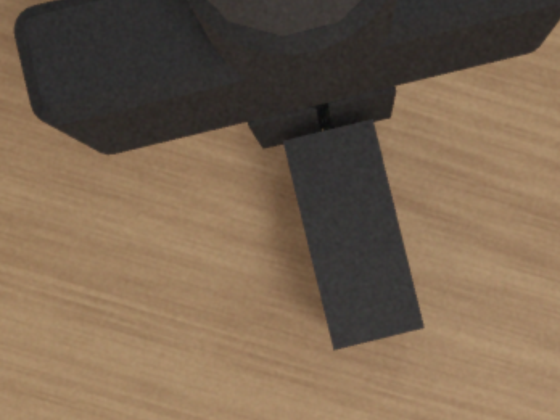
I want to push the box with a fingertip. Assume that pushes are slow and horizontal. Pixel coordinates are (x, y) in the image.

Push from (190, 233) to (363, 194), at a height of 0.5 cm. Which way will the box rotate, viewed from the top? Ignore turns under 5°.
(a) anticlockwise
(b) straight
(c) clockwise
c
